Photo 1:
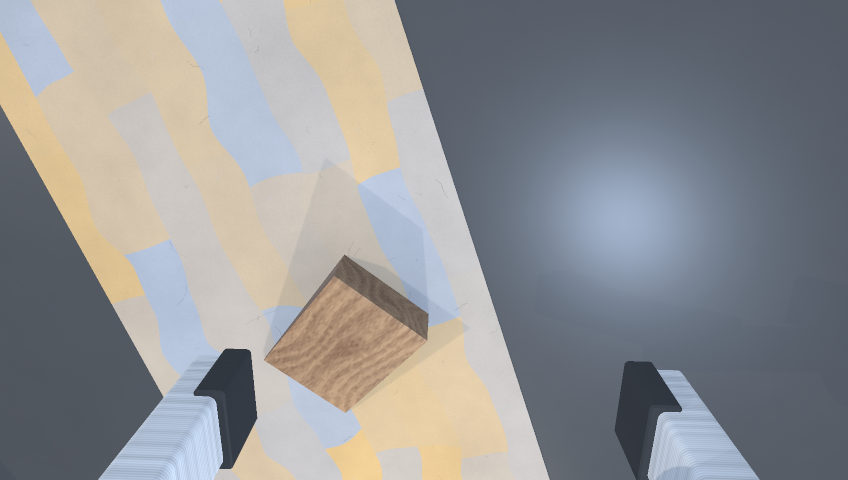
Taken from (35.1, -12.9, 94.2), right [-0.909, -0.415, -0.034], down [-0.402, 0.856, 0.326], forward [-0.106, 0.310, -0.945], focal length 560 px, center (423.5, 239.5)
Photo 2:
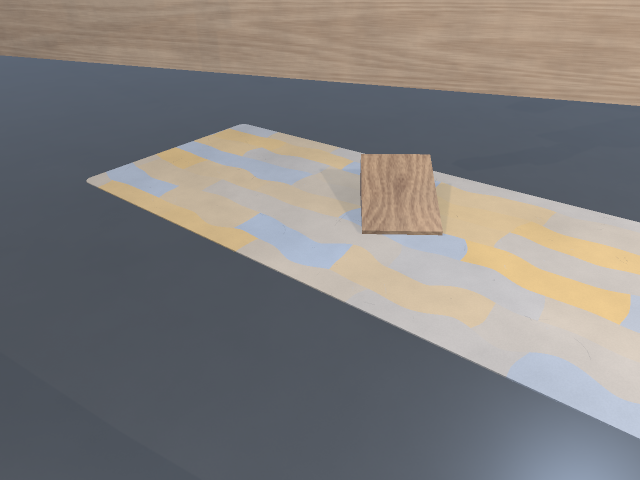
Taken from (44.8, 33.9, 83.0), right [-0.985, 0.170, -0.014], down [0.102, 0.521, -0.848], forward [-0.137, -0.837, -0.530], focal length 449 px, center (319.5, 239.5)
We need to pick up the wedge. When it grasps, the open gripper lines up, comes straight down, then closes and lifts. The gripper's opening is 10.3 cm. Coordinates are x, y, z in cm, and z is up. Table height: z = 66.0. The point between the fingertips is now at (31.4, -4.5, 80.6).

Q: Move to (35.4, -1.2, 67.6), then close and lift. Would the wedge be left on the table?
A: Yes.
